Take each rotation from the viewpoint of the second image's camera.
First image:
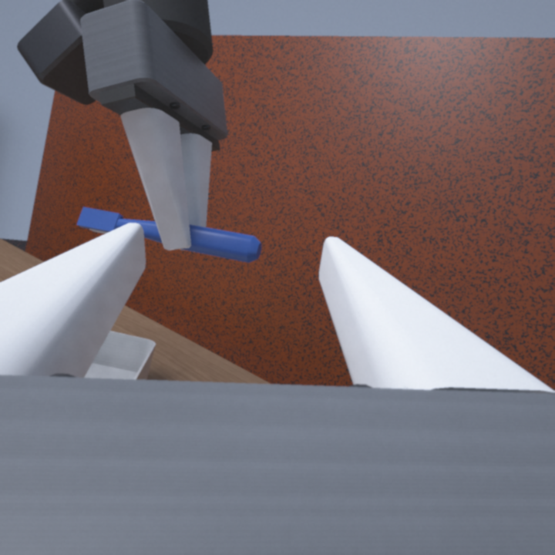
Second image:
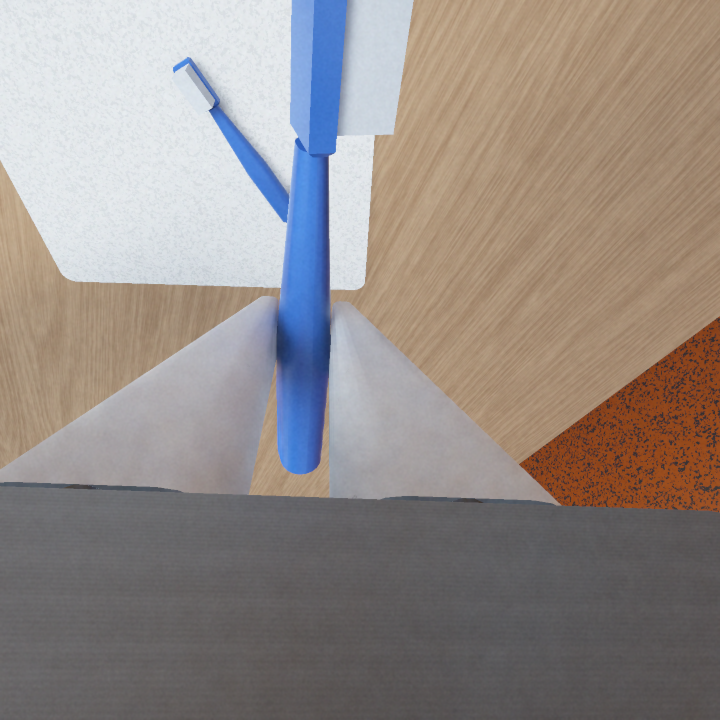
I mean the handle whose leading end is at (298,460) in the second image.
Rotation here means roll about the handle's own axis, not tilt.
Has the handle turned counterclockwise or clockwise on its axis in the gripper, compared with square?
Counterclockwise
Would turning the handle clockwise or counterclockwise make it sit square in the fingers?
Clockwise
